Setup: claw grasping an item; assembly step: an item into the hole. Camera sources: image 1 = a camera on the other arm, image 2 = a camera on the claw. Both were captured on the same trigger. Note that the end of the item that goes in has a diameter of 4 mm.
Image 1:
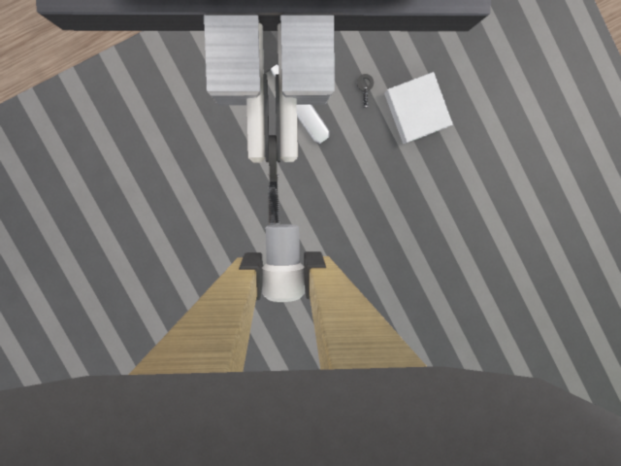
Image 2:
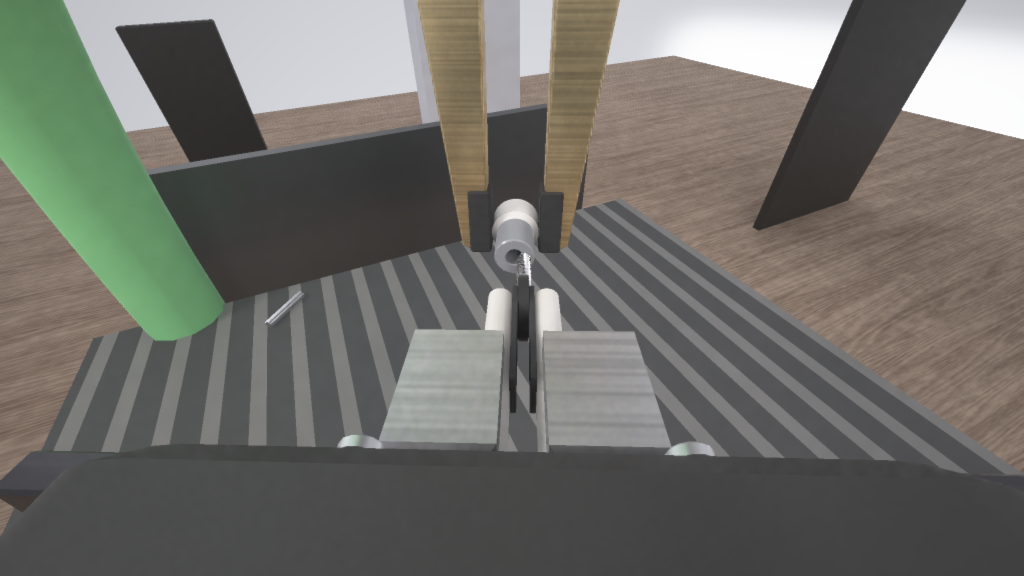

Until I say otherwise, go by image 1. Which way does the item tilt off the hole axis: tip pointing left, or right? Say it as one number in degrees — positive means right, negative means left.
-0.2
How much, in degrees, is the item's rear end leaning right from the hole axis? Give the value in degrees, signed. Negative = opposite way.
0.2
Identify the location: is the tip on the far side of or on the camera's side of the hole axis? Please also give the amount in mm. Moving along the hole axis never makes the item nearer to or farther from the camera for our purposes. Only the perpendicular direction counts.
0.0 mm
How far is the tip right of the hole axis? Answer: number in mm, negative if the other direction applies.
-2.6
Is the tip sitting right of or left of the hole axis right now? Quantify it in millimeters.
2.6 mm left
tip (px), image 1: (274, 223)
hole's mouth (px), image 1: (282, 226)
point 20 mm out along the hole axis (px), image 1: (281, 164)
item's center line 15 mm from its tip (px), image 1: (273, 177)
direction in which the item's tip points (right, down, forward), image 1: [0.01, 0.99, 0.12]
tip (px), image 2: (523, 259)
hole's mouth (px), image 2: (514, 257)
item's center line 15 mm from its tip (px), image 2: (523, 292)
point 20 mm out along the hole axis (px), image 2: (512, 303)
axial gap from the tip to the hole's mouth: 0.8 mm
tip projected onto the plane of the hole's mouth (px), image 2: (523, 257)
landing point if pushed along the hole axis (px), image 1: (274, 226)
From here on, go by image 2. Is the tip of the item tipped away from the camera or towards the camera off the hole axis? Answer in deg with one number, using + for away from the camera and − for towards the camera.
0.7
